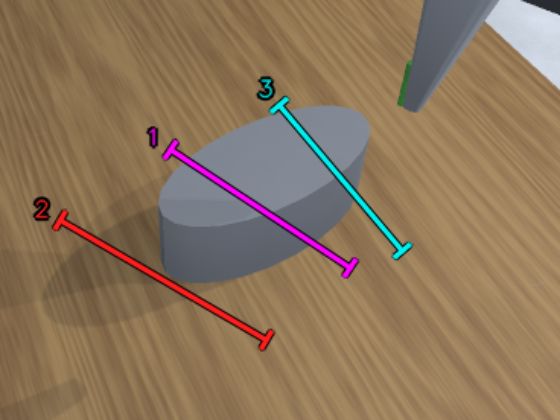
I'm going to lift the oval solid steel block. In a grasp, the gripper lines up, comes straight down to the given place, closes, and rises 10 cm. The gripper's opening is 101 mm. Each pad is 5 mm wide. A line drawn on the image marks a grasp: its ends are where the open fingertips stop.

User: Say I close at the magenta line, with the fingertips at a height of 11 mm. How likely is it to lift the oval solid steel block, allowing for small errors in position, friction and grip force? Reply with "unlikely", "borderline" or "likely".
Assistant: likely
